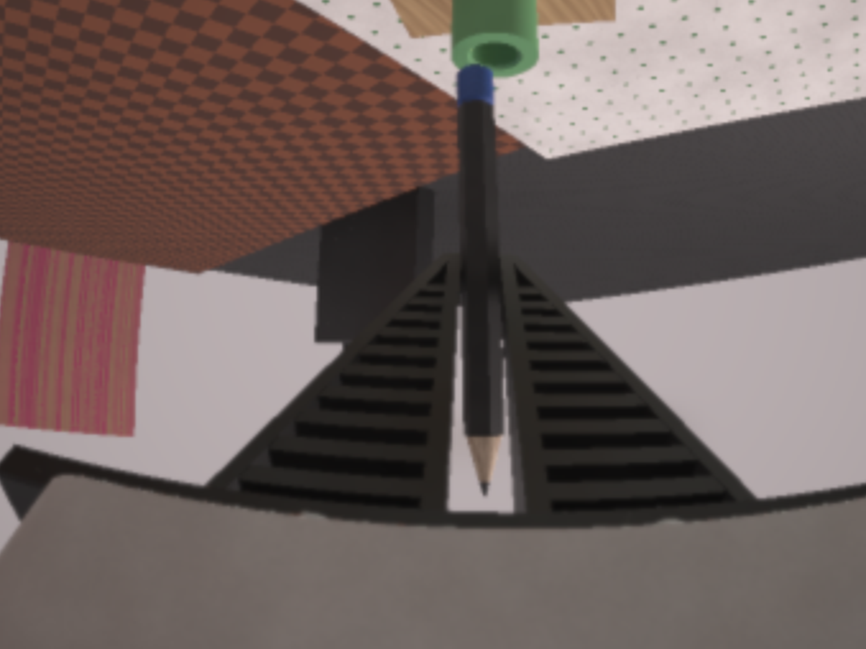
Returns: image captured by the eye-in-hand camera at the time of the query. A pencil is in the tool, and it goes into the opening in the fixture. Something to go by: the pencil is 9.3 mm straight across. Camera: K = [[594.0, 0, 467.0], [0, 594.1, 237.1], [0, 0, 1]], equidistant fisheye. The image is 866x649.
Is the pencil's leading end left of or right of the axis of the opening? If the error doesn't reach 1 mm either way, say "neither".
Left
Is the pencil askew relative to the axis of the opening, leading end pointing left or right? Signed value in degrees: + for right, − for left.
-1.9
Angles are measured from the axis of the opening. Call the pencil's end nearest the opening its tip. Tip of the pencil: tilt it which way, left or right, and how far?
1.9° to the right
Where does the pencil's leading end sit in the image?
(474, 71)
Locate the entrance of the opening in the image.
(494, 57)
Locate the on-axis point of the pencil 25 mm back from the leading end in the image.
(477, 162)
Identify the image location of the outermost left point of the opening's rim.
(470, 56)
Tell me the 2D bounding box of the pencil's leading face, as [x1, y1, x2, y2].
[460, 64, 489, 77]
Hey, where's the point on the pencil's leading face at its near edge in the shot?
(474, 64)
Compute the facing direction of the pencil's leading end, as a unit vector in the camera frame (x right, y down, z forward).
[-0.02, -0.97, 0.22]
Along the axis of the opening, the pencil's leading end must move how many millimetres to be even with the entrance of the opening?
4.3 mm
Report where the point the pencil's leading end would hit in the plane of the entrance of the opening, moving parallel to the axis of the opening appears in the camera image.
(474, 56)
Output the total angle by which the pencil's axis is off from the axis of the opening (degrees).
2.2
